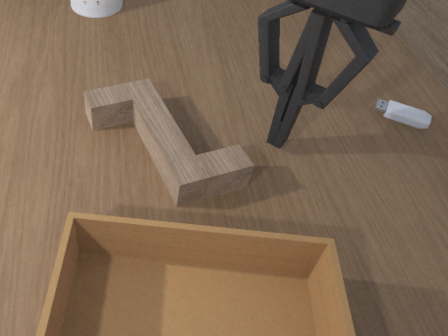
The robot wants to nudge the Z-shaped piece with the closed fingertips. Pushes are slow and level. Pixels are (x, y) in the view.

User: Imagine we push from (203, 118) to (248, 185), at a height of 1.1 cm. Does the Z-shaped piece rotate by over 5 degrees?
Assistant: Yes.
